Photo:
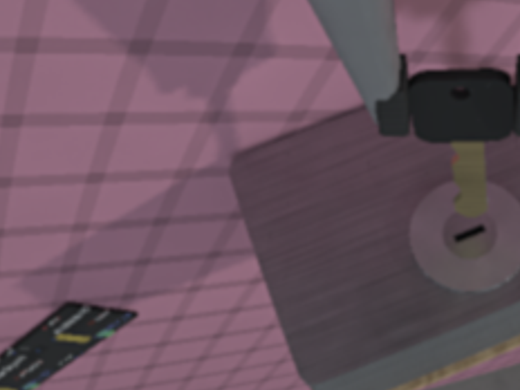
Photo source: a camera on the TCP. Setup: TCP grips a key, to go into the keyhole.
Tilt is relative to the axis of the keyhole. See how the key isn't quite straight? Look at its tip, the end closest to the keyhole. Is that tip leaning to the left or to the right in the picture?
Right
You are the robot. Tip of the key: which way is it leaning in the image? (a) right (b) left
a
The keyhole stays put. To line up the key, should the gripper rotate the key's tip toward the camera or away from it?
Rotate the tip 7° away from the camera.
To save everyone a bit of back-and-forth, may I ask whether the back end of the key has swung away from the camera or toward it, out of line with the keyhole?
Away
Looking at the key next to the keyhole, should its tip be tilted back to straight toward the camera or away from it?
Its tip should be tilted back away from the camera.
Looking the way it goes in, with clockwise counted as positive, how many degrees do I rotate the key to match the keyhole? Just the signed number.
-24
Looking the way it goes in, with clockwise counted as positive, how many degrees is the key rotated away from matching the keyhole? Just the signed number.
+24
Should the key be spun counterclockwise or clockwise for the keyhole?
Counterclockwise
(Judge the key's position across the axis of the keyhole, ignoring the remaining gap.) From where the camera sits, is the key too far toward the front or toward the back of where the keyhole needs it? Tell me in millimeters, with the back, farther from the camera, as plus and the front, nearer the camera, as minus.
+1.4 mm
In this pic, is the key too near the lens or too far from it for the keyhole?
Too far
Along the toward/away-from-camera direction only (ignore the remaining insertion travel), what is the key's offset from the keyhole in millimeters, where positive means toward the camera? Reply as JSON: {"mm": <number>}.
{"mm": -1.4}
